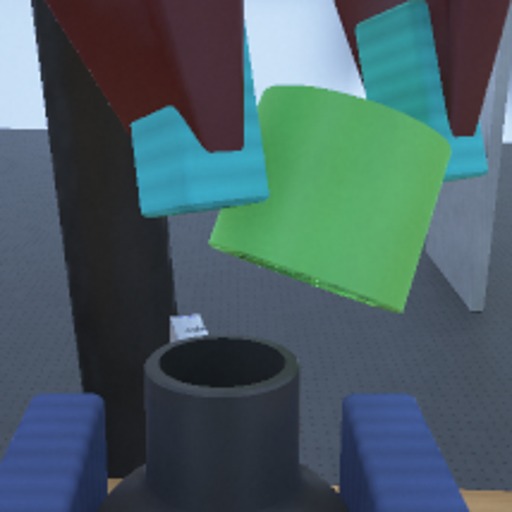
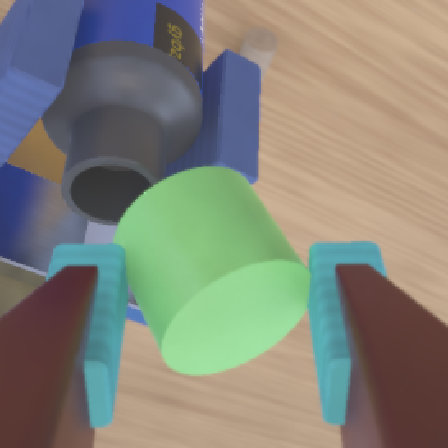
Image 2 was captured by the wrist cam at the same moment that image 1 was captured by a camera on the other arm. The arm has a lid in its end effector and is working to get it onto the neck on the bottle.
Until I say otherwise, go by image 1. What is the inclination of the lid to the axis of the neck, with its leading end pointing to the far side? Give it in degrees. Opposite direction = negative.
-16
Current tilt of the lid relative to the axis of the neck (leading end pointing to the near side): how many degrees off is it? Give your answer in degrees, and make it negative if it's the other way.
16
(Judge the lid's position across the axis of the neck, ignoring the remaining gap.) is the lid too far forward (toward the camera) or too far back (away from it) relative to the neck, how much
too far back, 7.2 mm
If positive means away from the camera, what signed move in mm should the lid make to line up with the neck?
-7.2 mm
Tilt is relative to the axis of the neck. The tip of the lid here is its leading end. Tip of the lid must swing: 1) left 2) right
2
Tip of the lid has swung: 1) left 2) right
1
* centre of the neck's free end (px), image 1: (222,360)
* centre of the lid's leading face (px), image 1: (302,279)
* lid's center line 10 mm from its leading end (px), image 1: (331,192)
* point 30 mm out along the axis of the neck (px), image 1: (220,54)
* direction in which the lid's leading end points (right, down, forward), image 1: [-0.34, 0.93, -0.16]
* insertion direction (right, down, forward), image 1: [0.00, 1.00, 0.08]
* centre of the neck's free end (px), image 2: (112,194)
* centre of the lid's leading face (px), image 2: (184,222)
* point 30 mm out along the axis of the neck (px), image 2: (91,376)
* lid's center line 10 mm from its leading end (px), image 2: (214,274)
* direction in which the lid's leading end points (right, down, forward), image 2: [-0.43, -0.62, 0.65]
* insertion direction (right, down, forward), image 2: [-0.01, -0.69, 0.72]
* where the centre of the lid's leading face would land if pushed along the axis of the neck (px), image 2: (185,190)
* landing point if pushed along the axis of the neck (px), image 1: (302,336)
